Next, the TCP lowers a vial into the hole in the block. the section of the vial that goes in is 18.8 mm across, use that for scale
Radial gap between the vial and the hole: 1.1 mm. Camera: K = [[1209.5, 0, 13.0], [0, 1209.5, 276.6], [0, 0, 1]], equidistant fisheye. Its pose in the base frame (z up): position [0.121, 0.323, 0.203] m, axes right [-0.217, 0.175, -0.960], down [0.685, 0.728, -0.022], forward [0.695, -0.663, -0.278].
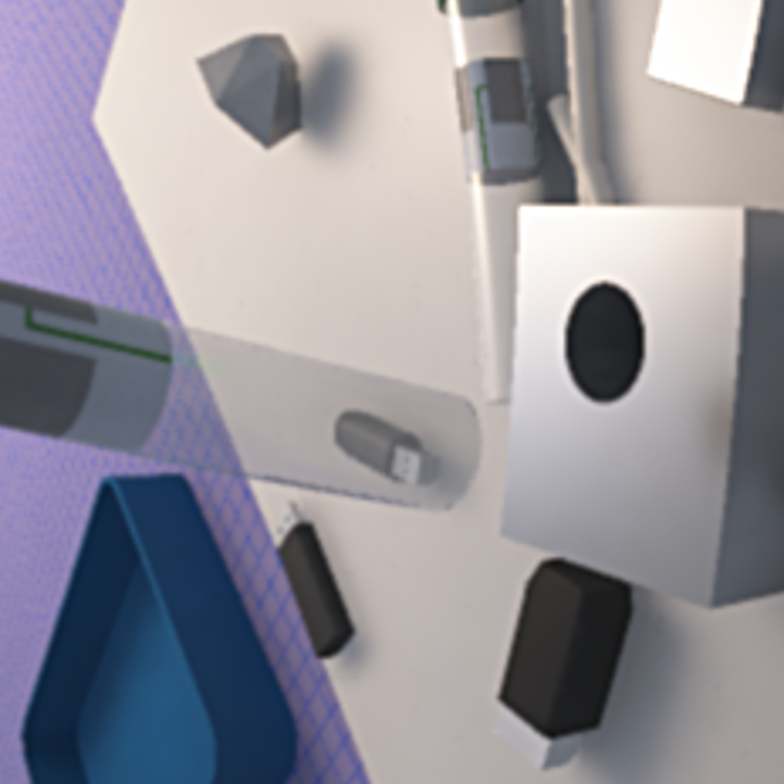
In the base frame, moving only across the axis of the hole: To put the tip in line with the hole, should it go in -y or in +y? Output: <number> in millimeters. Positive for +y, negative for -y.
-13.0
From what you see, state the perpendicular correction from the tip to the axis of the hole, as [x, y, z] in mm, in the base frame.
[-11.2, -13.0, 0.0]
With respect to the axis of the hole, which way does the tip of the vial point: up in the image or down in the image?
Down
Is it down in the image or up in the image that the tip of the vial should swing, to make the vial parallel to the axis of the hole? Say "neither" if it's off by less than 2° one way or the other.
Up
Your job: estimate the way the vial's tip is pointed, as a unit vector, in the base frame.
[0.16, 0.14, -0.98]
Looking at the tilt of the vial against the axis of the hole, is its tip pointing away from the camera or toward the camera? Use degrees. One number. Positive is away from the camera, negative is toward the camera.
3
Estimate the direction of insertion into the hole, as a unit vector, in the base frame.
[0.00, 0.00, -1.00]
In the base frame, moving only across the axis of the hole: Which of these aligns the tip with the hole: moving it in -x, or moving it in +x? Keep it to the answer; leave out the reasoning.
-x
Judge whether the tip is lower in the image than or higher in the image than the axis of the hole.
Lower
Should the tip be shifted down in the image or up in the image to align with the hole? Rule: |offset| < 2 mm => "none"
Up
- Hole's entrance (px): (603, 342)
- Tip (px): (446, 454)
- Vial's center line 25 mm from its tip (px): (317, 425)
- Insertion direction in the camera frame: [0.96, 0.02, 0.28]
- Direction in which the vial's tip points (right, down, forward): [0.93, 0.24, 0.29]
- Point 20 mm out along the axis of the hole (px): (516, 343)
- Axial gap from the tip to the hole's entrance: 34.2 mm
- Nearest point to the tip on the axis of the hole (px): (448, 343)
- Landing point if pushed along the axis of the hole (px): (602, 443)
